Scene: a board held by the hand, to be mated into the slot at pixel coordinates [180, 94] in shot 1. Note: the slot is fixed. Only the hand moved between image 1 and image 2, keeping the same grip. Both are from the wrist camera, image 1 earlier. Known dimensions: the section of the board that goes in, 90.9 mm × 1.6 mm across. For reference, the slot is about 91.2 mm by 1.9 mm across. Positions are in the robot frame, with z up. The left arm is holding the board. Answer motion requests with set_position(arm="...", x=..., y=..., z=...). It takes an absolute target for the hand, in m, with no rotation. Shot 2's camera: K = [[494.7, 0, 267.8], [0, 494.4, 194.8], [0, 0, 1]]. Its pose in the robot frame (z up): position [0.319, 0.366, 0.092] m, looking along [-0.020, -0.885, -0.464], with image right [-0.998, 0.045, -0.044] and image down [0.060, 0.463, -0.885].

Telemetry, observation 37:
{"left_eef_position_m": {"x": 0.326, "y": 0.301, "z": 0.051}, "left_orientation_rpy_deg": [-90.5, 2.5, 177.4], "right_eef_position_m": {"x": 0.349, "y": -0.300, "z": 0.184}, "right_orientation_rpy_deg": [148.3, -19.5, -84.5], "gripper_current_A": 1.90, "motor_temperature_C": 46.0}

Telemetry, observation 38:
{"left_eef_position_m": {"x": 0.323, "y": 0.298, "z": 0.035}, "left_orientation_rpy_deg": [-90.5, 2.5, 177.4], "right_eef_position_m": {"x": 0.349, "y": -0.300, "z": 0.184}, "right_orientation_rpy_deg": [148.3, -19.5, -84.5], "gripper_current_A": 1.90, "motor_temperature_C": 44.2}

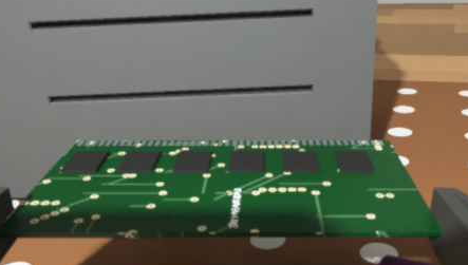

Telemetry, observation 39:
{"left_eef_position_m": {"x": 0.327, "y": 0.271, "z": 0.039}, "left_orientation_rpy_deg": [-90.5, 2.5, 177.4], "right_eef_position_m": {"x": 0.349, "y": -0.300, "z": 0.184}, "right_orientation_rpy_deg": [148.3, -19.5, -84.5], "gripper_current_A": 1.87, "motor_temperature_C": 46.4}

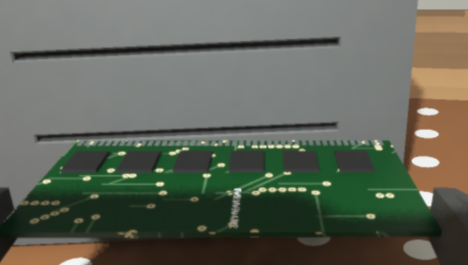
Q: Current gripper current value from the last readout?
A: 1.87 A
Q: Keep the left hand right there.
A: set_position(arm="left", x=0.327, y=0.271, z=0.039)
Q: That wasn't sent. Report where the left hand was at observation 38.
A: {"x": 0.323, "y": 0.298, "z": 0.035}
